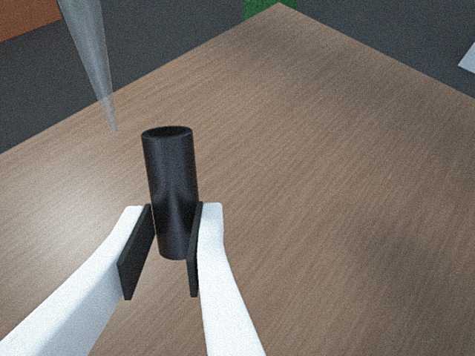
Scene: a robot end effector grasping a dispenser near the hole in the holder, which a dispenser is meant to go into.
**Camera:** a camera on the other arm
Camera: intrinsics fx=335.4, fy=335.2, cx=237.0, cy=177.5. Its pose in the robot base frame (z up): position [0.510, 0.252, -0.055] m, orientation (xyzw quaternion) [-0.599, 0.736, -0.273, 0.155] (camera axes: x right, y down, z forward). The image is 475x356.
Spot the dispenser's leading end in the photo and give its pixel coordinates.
(114, 131)
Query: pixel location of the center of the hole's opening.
(166, 131)
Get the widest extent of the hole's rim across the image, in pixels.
39 px
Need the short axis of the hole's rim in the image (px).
9 px
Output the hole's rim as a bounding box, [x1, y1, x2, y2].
[147, 126, 185, 136]
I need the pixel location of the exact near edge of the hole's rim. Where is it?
(168, 136)
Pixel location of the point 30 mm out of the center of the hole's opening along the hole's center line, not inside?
(154, 29)
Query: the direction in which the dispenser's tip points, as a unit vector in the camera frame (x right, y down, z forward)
[0.05, 0.84, 0.55]
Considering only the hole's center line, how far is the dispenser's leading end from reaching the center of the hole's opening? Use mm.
0 mm
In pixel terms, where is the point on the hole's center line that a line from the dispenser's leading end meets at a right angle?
(166, 130)
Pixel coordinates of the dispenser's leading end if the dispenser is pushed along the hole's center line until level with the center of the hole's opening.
(114, 132)
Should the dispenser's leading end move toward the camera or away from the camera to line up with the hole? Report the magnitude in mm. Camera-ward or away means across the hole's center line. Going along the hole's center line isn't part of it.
Toward, 7 mm
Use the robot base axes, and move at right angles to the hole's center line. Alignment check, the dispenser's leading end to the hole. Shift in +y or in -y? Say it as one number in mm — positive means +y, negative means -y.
-17
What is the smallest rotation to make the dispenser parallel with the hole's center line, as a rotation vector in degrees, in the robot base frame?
[3, 10, -2]
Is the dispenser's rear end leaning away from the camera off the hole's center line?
No
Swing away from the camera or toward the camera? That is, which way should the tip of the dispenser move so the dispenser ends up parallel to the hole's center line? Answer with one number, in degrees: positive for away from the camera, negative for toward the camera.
-10
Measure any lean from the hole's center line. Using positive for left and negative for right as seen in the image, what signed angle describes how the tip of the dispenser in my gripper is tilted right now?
-3°
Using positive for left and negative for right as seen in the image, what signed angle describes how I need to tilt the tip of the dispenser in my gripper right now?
3°
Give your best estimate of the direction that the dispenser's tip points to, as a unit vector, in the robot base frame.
[-0.37, -0.05, -0.93]
